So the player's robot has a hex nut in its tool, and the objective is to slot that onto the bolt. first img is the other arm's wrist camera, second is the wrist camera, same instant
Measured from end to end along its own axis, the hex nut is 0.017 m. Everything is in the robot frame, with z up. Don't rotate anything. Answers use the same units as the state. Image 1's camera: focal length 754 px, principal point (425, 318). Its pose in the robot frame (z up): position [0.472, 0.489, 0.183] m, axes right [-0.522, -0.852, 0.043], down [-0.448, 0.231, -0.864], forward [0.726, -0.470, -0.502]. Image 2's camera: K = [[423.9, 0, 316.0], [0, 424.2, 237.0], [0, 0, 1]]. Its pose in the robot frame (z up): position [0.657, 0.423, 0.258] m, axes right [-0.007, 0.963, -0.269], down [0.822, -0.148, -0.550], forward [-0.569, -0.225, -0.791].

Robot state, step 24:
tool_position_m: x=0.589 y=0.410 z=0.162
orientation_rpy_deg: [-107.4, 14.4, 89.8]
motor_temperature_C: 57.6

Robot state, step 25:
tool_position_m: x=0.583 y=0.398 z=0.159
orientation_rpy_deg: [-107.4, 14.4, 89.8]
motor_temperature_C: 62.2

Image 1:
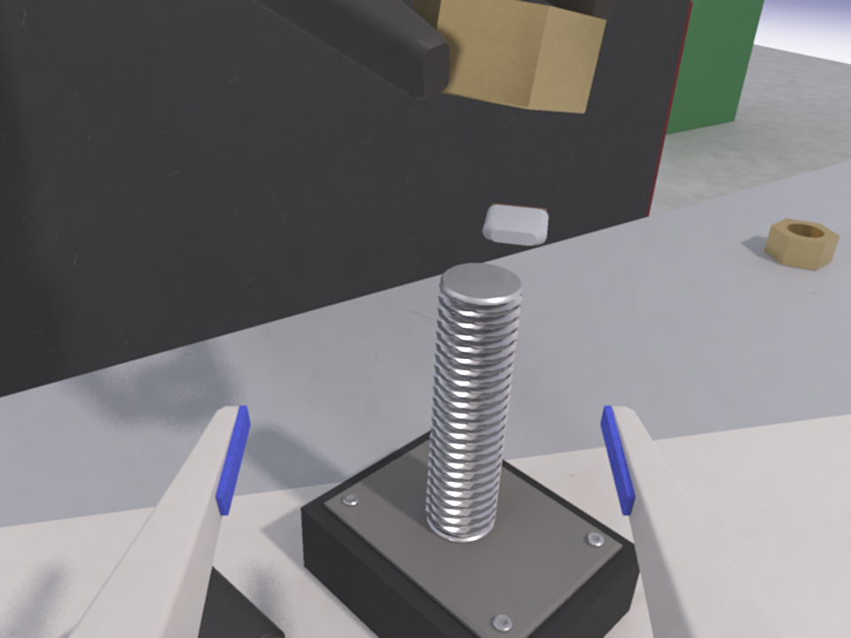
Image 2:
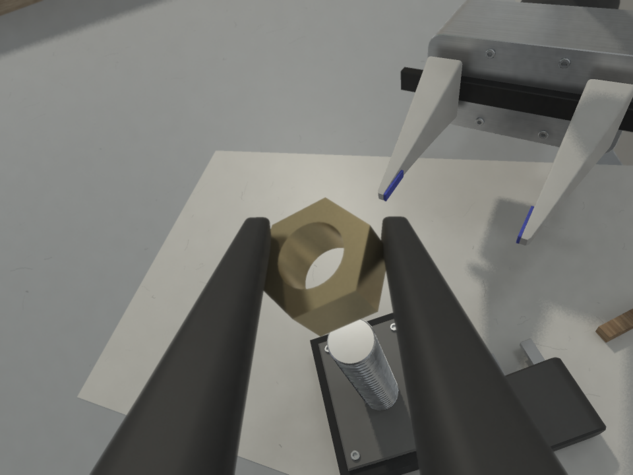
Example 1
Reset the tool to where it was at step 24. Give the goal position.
x=0.589 y=0.410 z=0.162
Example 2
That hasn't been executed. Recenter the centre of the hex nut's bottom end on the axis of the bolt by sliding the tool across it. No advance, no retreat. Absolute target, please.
x=0.586 y=0.394 z=0.159
